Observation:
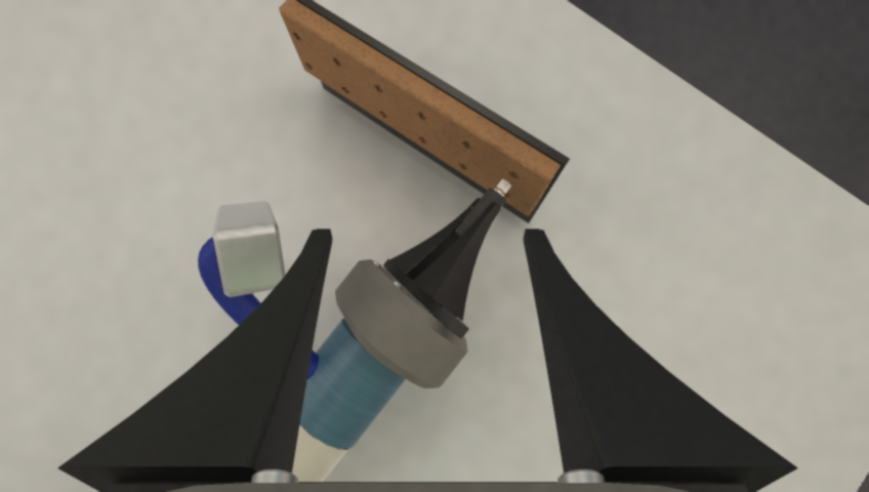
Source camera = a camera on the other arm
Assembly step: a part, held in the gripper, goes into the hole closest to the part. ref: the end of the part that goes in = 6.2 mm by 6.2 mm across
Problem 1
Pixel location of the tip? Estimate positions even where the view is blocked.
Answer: [506, 182]
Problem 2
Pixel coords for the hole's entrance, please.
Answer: [513, 175]
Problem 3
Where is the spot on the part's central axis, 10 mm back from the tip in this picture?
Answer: [495, 197]
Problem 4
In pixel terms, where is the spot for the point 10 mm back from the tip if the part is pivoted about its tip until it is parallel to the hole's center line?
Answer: [496, 196]
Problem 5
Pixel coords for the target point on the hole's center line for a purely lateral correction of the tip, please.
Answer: [508, 183]
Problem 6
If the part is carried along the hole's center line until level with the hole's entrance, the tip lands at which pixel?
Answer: [512, 175]
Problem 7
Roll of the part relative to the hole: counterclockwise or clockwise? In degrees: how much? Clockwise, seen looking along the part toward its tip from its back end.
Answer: Unclear from this view: probably between 30° clockwise and 12° counterclockwise. A closer look or another angle would help.
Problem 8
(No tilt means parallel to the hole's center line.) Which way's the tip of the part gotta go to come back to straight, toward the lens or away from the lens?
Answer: Away
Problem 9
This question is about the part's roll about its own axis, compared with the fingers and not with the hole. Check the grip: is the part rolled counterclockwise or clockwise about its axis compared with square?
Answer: Counterclockwise
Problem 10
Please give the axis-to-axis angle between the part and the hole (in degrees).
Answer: 10
